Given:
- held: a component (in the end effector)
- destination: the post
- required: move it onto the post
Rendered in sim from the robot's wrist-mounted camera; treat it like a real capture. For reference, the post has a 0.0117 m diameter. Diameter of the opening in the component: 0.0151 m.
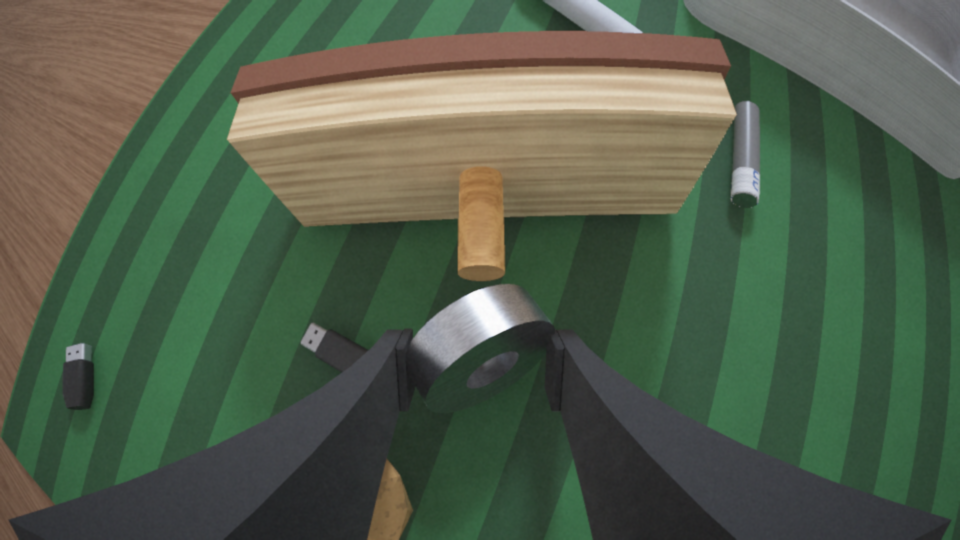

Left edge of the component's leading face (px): (404, 365)
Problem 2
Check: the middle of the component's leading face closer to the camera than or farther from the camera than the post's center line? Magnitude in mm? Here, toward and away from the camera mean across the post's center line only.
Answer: Farther, 10.6 mm
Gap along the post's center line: 13.1 mm
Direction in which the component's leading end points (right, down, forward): [-0.50, -0.69, 0.52]
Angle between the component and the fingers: 50 deg
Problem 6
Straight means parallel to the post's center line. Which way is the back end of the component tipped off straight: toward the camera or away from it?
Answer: The back end is tipped toward the camera.
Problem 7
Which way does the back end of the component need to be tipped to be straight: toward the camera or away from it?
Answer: The back end needs to be tipped away from the camera.
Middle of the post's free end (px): (481, 273)
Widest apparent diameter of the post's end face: 47 px
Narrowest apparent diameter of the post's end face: 16 px
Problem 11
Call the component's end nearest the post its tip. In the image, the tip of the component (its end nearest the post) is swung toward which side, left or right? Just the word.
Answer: left
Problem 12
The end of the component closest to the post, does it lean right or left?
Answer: It leans left.
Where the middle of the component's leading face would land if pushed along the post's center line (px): (469, 286)
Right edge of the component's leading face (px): (529, 304)
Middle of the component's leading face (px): (469, 333)
